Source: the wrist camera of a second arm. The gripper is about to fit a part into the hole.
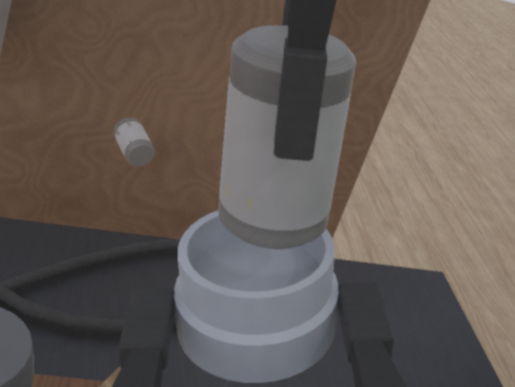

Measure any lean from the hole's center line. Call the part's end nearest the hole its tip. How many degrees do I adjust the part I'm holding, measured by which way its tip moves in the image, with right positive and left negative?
6°

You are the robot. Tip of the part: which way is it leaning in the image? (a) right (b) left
b

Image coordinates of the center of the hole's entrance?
(256, 246)

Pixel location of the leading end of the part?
(272, 221)

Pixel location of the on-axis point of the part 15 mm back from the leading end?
(280, 163)

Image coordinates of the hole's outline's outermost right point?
(325, 245)

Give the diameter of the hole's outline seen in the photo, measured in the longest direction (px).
139 px

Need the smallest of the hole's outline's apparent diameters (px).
83 px

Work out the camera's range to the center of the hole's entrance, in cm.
15.2 cm

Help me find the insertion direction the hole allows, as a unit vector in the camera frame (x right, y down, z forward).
[-0.03, 0.89, 0.46]

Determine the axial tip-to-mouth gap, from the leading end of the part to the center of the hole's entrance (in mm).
6.9 mm

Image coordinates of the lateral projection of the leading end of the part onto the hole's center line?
(256, 220)

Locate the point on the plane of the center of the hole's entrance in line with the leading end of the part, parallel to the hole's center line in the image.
(272, 246)

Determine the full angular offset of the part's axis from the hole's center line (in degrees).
6°
